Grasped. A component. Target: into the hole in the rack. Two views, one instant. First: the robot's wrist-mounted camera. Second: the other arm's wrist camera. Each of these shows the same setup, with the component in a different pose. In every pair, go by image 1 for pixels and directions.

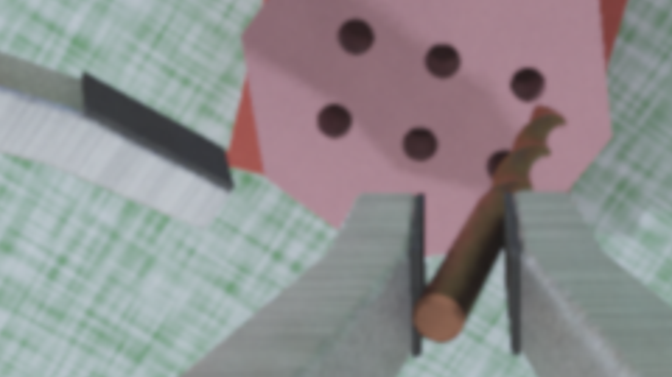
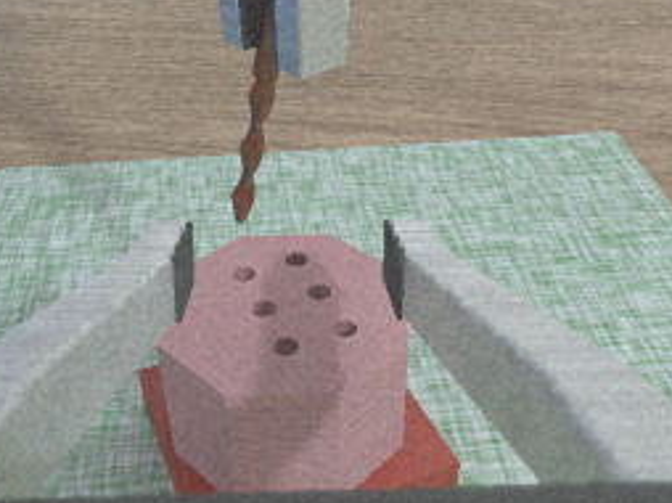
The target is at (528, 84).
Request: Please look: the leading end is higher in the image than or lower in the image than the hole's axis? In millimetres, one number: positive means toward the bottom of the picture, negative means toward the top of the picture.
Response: +2.2
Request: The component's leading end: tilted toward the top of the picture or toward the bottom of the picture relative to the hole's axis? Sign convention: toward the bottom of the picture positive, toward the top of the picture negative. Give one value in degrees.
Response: -5.3
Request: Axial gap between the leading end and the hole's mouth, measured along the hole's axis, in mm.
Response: 18.1 mm

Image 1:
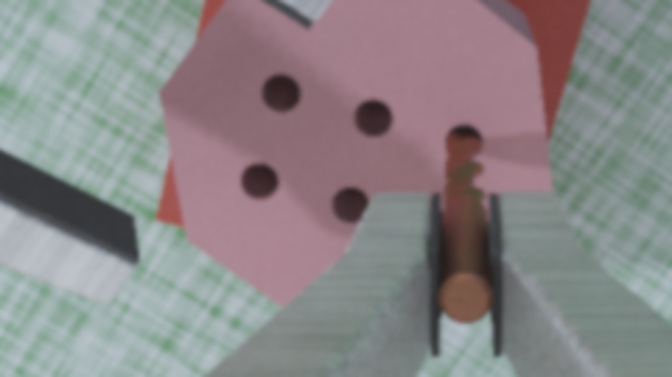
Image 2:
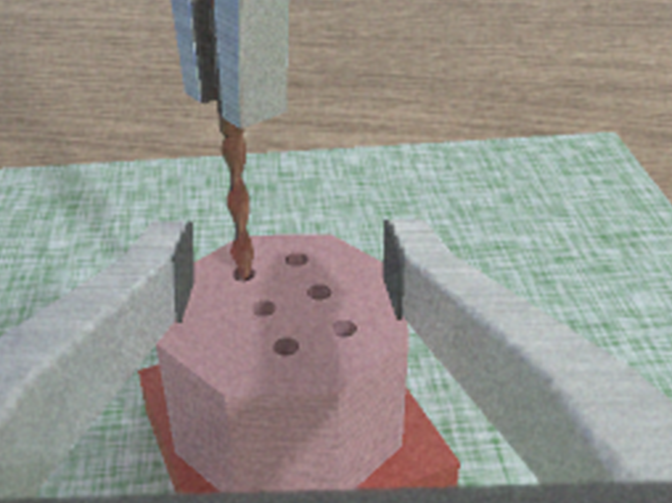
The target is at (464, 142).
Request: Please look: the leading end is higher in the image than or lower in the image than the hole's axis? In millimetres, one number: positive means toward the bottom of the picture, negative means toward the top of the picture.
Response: +0.1
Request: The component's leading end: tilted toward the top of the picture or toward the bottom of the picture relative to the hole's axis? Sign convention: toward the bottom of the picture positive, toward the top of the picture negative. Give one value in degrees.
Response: -0.3
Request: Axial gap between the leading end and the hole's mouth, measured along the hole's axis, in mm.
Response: 0.5 mm

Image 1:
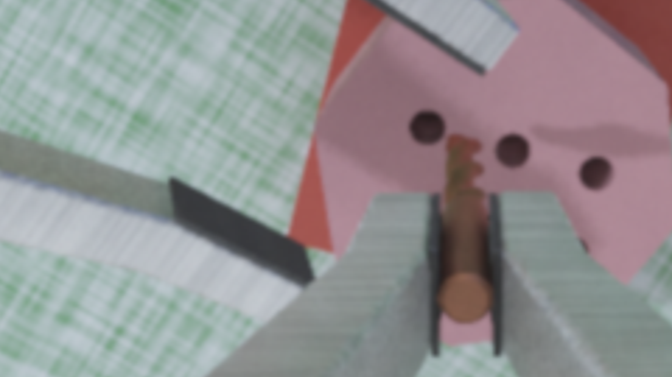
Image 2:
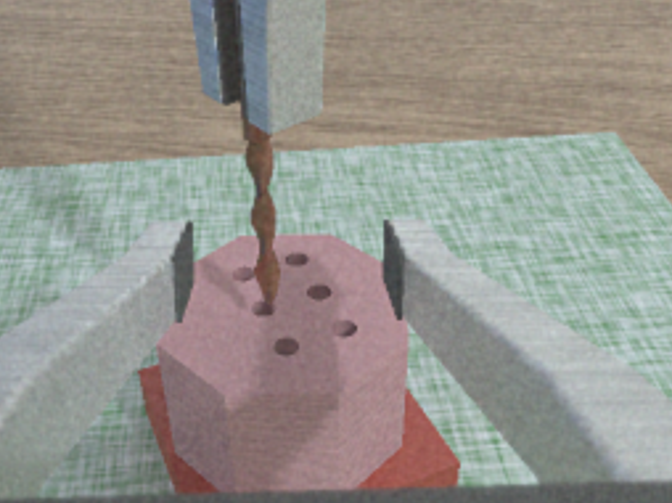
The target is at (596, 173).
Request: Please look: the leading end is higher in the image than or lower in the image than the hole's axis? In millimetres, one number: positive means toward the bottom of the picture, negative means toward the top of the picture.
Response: -9.3
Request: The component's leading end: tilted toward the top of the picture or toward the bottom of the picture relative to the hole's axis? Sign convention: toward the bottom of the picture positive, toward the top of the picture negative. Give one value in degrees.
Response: 0.0
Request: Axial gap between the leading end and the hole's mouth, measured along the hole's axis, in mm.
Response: 13.1 mm

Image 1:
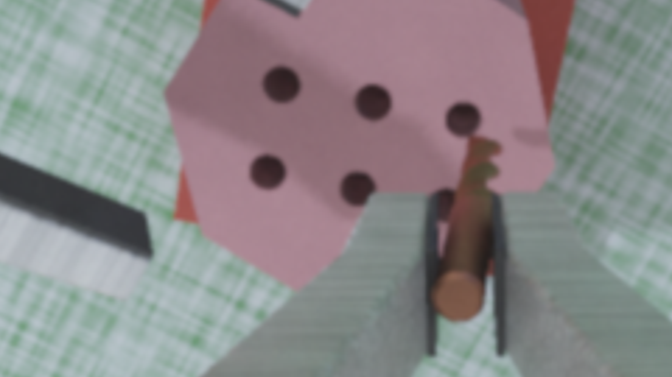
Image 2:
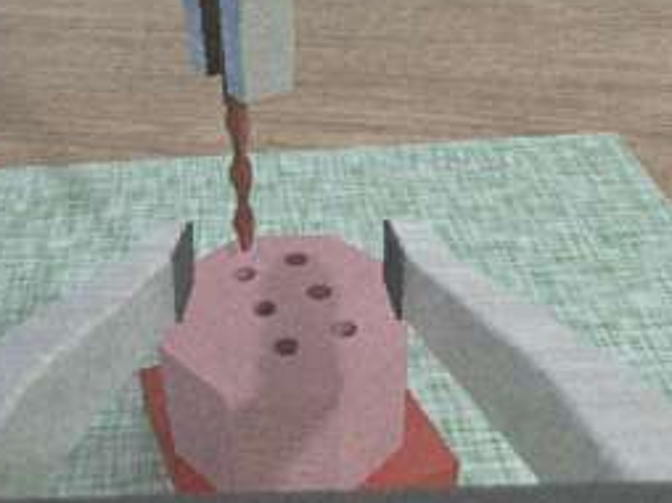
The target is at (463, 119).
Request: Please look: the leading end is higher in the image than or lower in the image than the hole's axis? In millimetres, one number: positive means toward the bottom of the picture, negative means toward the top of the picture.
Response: +3.4
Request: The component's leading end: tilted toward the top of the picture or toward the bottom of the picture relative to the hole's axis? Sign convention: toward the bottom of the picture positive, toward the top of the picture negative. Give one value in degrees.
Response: +0.6
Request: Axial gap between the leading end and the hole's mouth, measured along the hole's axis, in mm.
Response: 6.8 mm

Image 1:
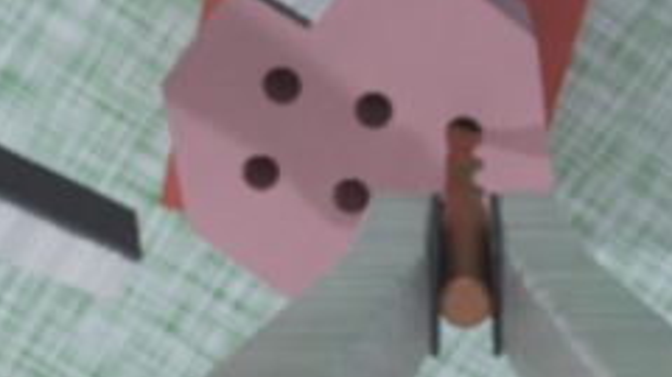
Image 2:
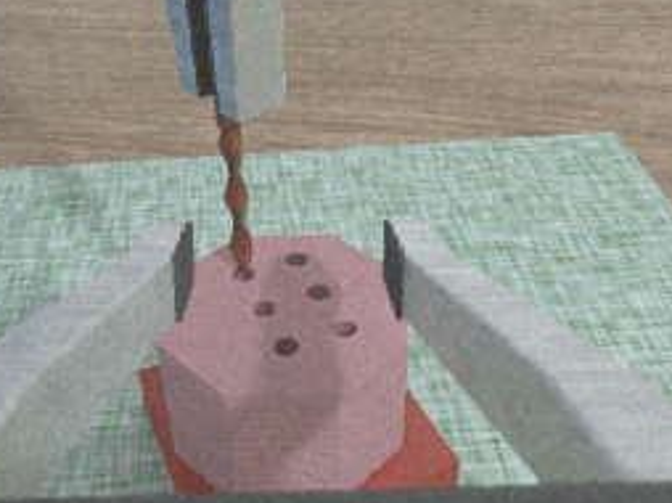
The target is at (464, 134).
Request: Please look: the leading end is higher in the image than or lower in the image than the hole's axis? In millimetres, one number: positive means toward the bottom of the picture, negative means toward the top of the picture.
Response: -0.1
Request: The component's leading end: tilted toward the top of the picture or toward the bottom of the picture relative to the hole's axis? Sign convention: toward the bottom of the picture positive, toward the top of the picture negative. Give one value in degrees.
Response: +0.2
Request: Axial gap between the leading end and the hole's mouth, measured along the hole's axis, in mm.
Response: 2.3 mm
